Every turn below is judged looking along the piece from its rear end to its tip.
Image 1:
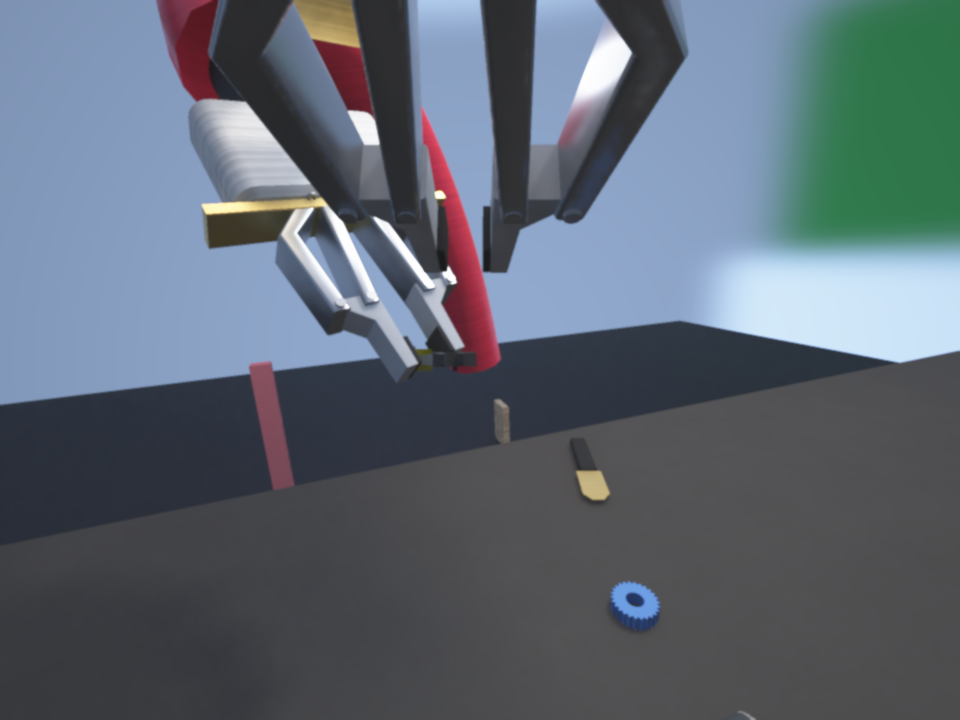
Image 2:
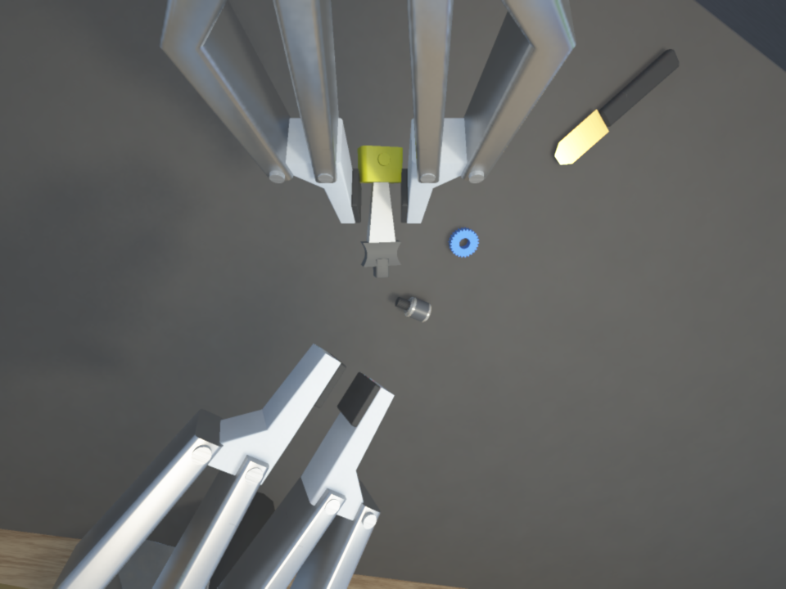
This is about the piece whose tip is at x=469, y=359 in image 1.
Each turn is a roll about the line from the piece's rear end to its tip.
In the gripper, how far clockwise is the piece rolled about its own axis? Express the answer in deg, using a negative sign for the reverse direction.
-17
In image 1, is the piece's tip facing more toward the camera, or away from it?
toward
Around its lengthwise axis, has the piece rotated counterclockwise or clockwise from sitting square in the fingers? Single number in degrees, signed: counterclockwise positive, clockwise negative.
17
